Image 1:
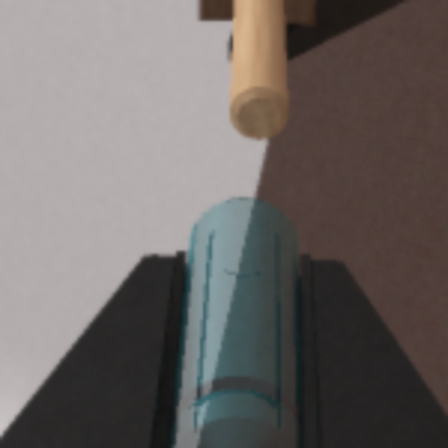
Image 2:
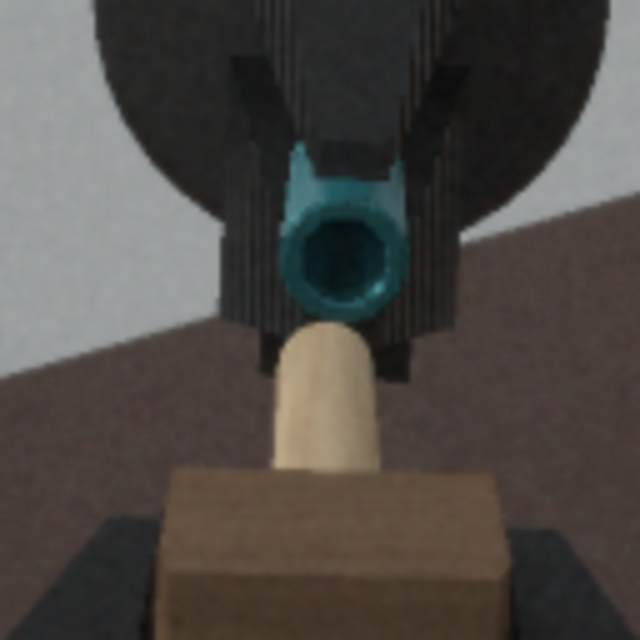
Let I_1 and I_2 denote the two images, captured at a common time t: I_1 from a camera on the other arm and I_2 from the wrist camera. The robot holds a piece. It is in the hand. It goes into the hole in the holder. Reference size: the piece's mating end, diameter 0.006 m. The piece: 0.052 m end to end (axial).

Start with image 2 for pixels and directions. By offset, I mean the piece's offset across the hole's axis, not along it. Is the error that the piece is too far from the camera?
Yes
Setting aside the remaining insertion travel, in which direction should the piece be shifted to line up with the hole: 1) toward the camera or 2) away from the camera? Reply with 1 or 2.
1
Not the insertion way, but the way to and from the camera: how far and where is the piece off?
1.0 mm too far from the camera
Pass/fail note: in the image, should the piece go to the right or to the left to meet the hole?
To the right
